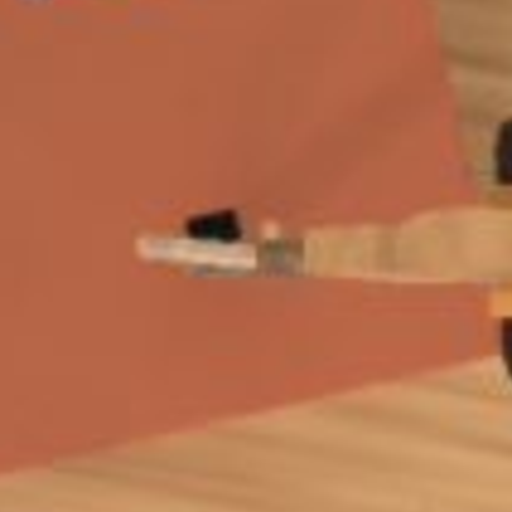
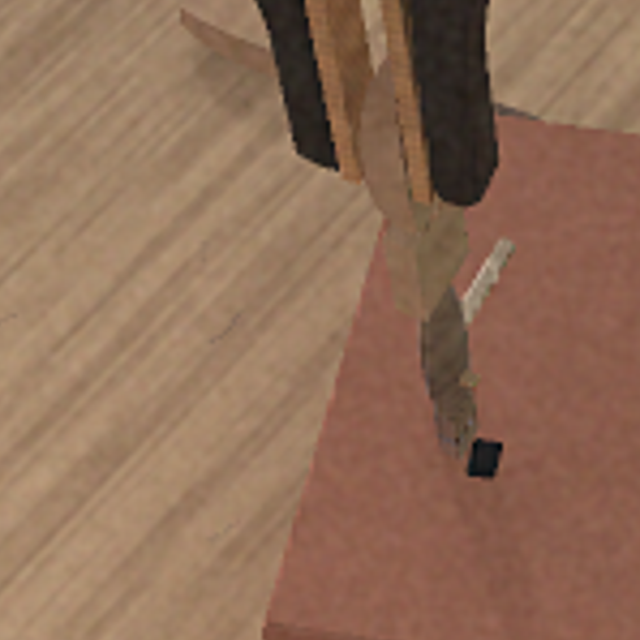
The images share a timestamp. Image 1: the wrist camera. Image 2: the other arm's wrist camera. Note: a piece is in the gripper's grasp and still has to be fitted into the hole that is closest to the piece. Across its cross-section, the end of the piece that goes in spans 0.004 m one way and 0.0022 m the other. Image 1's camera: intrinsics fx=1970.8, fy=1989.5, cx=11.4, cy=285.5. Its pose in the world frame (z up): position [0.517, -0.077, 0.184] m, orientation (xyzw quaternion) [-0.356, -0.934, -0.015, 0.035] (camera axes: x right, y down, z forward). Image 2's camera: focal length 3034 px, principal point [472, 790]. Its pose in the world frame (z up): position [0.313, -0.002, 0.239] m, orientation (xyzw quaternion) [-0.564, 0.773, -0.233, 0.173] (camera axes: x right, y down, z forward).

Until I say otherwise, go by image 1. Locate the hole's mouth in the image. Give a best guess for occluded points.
[213, 229]
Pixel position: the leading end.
[206, 263]
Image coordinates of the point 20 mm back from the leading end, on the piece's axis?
[304, 258]
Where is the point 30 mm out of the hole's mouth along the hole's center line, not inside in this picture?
[288, 218]
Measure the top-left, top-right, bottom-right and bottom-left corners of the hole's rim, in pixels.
[184, 219], [235, 208], [242, 239], [191, 251]
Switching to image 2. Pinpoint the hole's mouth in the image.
[484, 458]
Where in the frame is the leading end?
[459, 440]
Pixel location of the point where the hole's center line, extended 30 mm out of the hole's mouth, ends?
[484, 236]
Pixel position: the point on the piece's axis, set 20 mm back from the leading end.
[441, 331]
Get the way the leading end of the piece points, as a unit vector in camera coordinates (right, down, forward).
[0.08, 0.38, 0.92]
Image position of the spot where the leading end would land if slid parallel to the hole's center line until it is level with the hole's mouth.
[459, 443]
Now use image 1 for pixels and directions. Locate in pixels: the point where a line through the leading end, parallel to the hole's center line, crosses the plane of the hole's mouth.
[204, 263]
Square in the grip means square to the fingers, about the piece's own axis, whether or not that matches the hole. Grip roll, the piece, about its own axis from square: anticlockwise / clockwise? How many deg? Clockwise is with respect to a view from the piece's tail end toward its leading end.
7° clockwise
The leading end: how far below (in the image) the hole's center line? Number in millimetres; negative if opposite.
2.9
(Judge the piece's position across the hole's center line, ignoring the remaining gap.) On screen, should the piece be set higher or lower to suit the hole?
higher
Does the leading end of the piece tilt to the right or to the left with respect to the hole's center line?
left
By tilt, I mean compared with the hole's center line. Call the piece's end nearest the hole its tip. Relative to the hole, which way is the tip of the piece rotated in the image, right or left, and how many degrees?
Left, 12 degrees
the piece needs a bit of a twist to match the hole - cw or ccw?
ccw
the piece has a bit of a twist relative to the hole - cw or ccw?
cw
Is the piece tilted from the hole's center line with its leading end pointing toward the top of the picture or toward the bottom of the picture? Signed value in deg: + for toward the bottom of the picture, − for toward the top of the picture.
1
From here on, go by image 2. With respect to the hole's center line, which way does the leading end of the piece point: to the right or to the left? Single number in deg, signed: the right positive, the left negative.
4
